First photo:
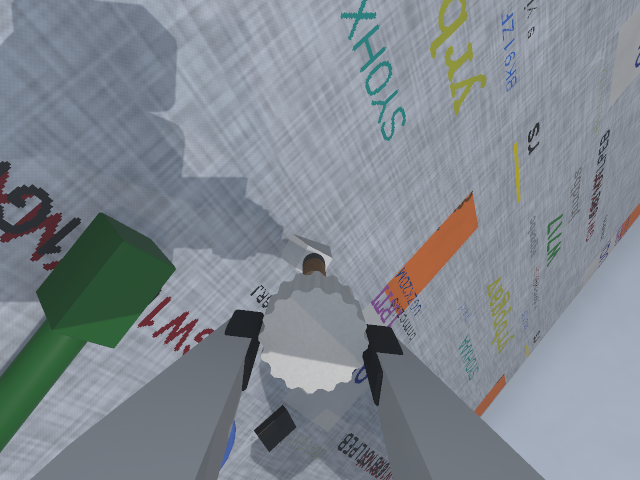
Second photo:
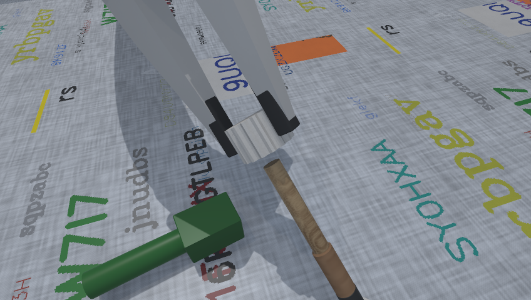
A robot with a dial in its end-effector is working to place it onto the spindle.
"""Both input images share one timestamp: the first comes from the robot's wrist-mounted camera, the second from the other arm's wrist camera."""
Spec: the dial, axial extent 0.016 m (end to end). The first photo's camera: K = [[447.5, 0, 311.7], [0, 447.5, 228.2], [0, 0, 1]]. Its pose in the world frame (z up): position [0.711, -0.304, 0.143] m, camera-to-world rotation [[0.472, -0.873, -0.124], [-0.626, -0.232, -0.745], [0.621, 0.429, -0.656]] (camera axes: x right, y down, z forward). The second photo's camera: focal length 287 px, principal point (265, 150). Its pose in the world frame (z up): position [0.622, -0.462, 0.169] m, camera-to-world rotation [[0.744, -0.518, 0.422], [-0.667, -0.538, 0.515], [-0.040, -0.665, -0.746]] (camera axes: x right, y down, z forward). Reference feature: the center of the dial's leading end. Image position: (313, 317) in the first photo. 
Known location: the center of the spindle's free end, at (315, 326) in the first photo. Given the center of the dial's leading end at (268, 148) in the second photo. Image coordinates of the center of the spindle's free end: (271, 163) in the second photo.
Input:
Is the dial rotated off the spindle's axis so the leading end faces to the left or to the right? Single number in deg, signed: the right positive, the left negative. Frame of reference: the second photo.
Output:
0
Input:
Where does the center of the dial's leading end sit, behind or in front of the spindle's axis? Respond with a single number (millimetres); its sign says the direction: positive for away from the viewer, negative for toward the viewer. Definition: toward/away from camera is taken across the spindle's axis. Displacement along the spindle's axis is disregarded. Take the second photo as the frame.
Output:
3.8
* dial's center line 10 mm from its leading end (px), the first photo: (313, 331)
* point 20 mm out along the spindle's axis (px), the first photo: (315, 357)
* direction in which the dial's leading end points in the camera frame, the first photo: [0.01, -0.14, 0.99]
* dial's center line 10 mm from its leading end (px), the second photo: (257, 128)
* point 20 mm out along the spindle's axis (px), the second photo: (247, 122)
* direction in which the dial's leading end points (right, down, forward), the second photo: [0.50, 0.85, 0.16]
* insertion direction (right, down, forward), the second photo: [0.50, 0.85, 0.17]
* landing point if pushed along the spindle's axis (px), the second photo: (275, 159)
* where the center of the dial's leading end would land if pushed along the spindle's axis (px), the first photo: (313, 311)
